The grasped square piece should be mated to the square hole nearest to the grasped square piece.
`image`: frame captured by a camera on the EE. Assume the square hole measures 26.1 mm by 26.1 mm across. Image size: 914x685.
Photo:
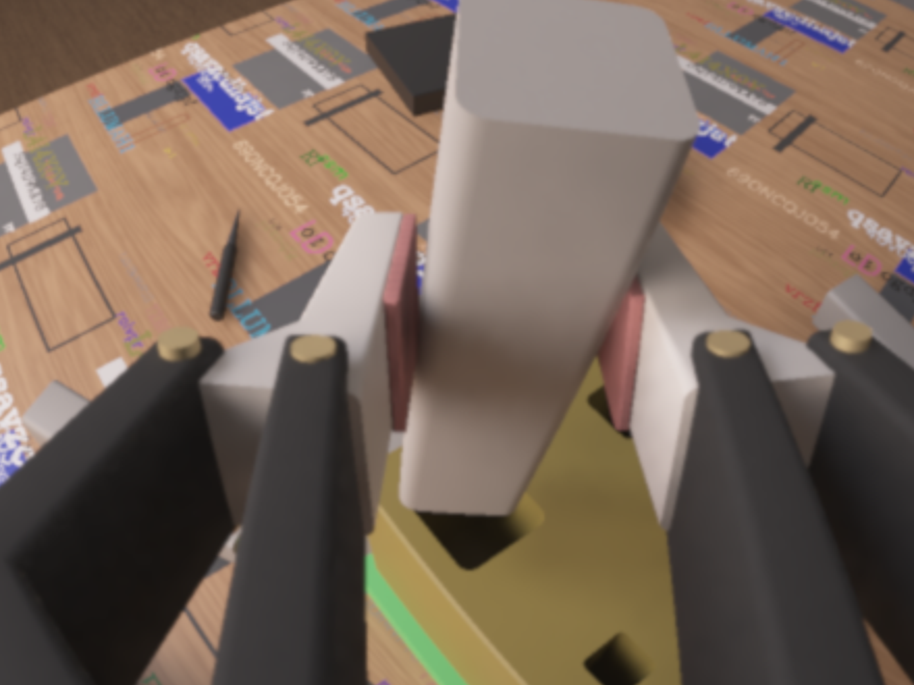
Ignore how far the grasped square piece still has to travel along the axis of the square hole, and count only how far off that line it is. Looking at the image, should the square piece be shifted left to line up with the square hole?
No
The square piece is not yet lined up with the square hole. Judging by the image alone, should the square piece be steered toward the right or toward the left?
Toward the right
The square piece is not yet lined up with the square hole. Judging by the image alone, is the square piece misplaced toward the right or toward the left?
Toward the left
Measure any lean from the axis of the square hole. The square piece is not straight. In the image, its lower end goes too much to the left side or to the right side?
left
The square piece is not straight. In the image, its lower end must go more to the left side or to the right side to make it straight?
right
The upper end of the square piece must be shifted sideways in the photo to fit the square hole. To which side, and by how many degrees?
Left, 6°
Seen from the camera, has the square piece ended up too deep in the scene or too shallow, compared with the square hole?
Too deep
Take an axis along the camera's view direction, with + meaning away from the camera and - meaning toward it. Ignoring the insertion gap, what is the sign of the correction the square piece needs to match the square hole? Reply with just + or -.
-
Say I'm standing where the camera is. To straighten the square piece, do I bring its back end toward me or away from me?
Away
